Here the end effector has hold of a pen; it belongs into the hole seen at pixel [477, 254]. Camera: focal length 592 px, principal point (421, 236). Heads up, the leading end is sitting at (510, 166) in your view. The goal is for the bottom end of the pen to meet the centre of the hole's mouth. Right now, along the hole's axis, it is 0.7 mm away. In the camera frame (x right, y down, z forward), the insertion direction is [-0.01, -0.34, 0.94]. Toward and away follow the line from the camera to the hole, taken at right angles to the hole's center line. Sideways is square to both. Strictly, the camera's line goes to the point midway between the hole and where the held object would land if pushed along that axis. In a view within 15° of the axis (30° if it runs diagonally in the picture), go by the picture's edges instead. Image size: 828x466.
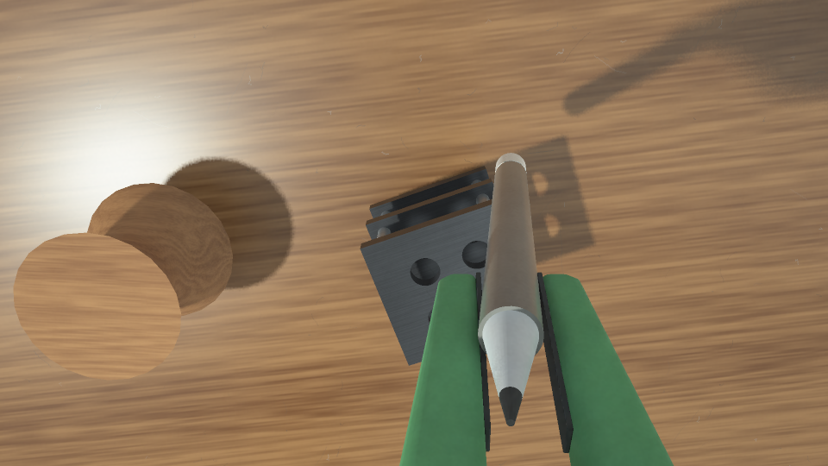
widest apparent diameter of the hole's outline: 30 px
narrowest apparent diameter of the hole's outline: 28 px
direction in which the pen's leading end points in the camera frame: [0.14, -0.33, 0.93]
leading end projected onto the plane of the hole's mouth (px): (510, 166)
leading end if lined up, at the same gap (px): (477, 255)
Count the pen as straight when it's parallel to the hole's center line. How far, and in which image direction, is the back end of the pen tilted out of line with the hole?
8° to the left
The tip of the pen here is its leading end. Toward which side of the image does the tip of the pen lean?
Right
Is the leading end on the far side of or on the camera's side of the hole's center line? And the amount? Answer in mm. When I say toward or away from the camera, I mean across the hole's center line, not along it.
camera's side, 24.0 mm
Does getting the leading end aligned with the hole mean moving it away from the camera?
yes
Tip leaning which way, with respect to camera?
Away from the camera.
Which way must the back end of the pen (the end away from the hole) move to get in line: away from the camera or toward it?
Away from the camera
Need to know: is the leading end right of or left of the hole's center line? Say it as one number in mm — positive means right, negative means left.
21.1
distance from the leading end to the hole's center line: 32.0 mm
